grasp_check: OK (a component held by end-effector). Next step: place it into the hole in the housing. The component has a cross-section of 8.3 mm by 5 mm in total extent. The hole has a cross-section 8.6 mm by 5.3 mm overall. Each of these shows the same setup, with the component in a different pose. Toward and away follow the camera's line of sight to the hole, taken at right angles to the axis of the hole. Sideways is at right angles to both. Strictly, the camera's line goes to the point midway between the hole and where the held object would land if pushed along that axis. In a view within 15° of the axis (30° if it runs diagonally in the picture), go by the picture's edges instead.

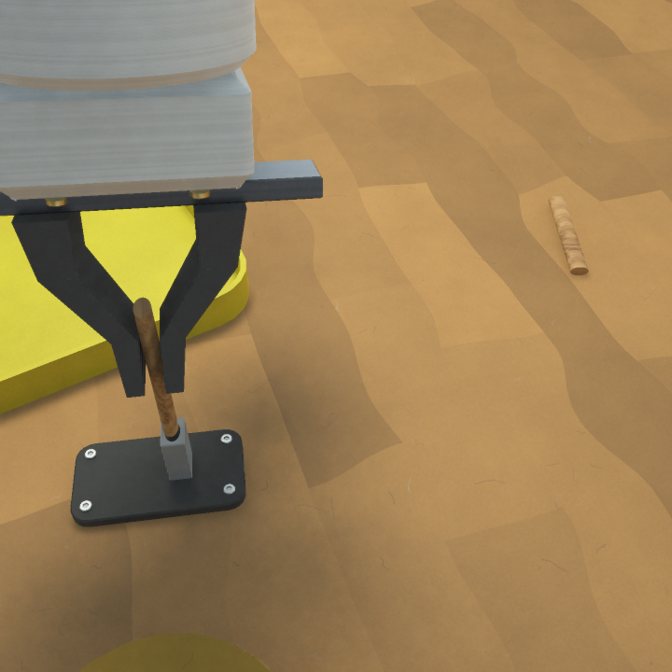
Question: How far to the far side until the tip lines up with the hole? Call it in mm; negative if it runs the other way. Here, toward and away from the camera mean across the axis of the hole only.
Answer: 5

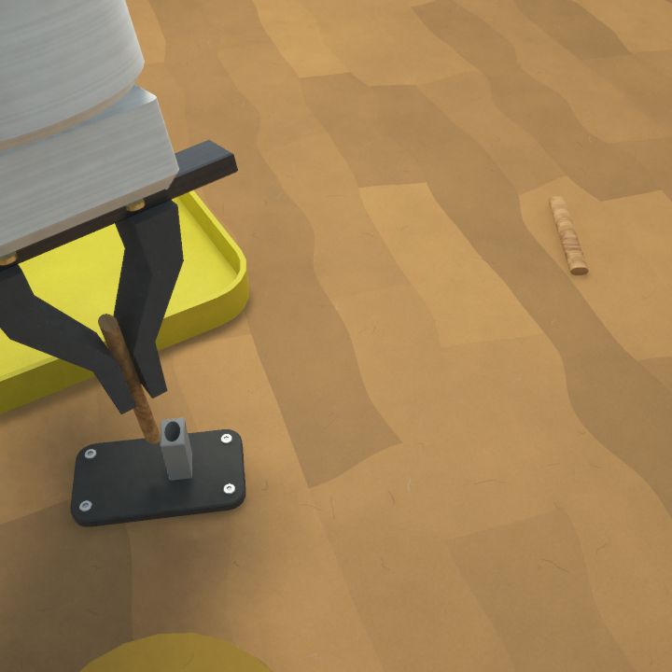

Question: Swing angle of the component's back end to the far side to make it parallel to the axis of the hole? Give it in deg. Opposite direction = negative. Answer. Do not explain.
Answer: -1

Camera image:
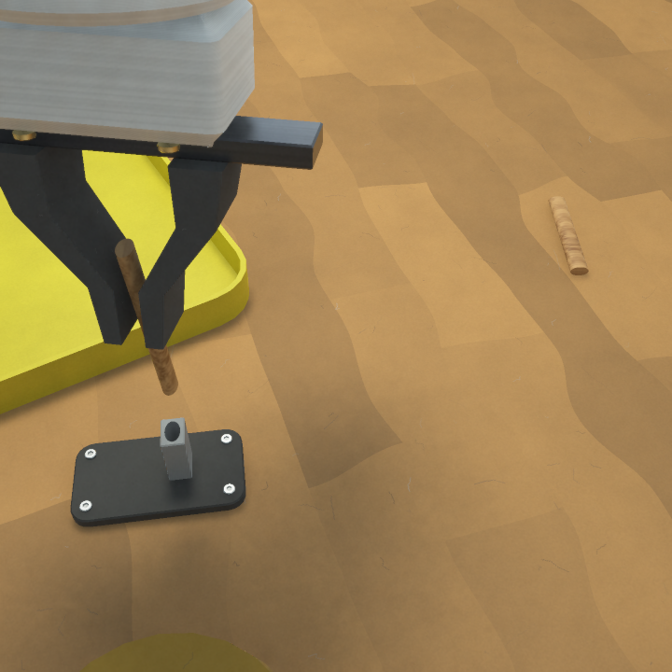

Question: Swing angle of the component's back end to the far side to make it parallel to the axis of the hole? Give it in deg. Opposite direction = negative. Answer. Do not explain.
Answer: -4

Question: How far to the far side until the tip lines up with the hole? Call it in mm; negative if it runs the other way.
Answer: 3

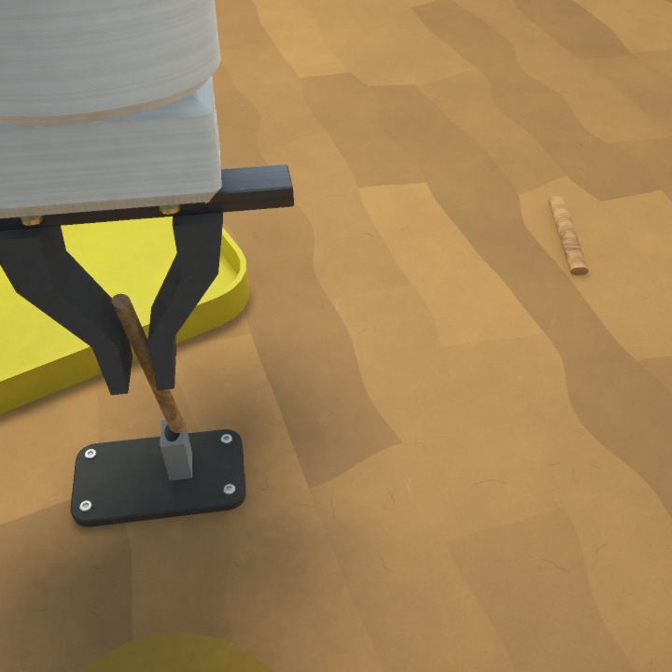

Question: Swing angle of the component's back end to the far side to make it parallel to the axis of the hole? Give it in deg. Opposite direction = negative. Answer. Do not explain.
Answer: -8

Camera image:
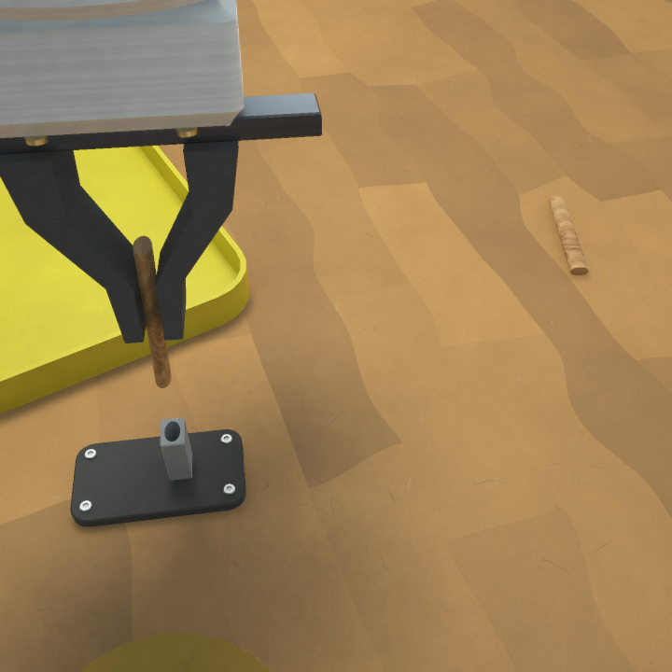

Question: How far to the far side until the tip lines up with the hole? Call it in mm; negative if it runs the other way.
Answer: -1

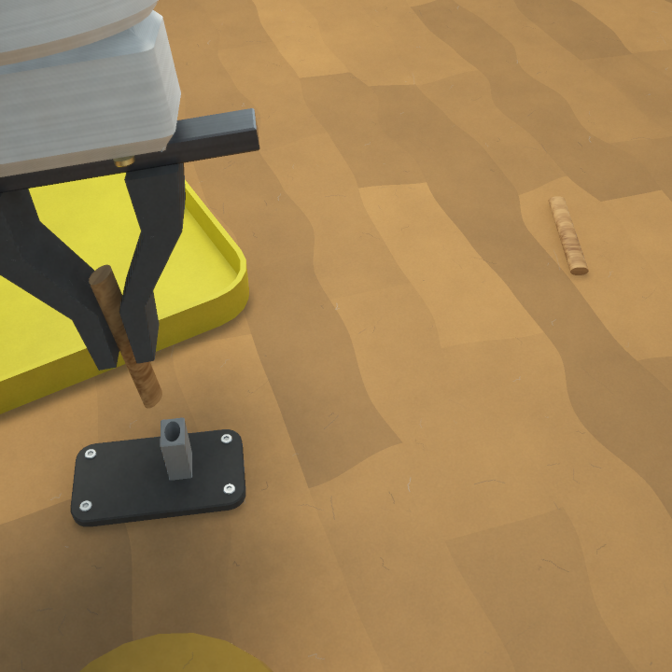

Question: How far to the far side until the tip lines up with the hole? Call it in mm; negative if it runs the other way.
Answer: -2

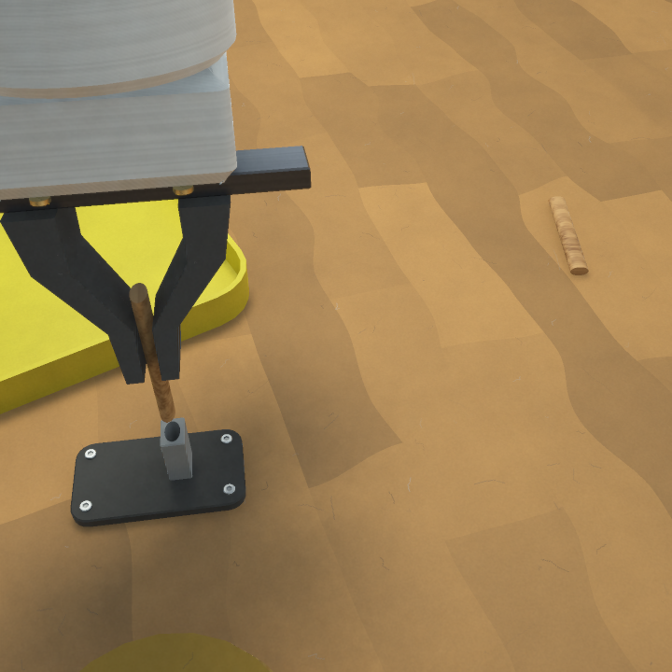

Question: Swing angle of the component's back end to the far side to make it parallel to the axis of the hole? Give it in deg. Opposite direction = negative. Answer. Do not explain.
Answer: 0

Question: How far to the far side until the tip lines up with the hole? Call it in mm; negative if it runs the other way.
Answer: 0

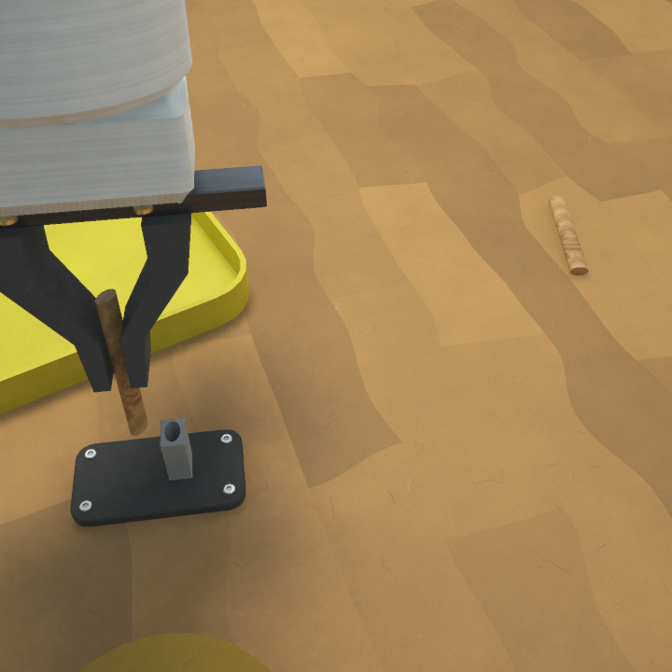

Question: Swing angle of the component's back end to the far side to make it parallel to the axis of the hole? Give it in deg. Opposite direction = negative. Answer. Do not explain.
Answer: -9

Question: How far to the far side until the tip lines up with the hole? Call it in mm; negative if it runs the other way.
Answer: -5
